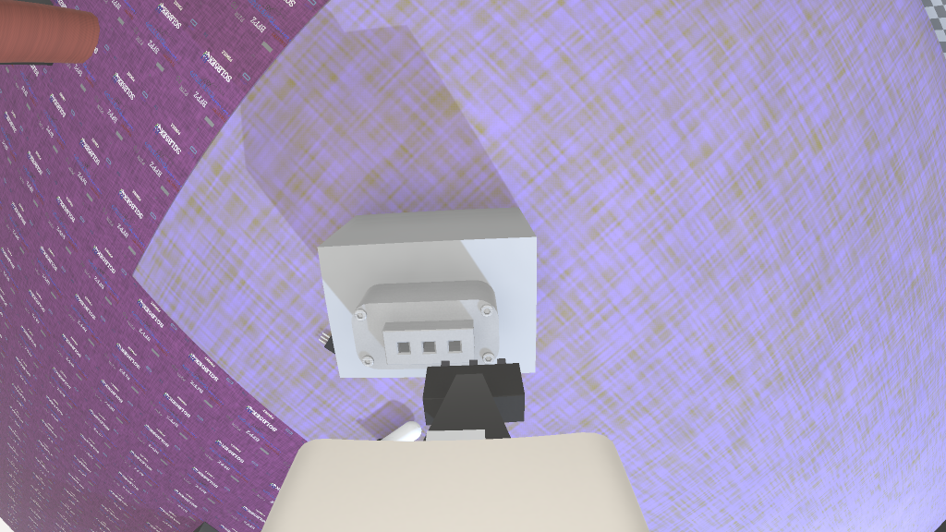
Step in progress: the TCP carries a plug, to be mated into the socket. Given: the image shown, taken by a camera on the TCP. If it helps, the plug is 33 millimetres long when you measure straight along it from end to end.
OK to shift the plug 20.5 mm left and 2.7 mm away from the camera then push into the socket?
Yes. It's already straight, so go ahead.
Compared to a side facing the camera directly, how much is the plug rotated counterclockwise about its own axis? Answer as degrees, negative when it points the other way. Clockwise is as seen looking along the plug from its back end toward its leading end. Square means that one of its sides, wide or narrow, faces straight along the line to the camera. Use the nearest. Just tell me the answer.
+2
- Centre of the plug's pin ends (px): x=473, y=363
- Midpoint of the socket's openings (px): x=428, y=347
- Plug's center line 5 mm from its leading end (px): x=473, y=369
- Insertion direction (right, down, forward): [-0.01, -0.30, 0.95]
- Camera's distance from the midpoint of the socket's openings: 20.5 cm
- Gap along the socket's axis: 15.3 mm
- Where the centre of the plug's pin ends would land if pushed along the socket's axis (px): x=473, y=346
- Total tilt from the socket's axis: 2 degrees
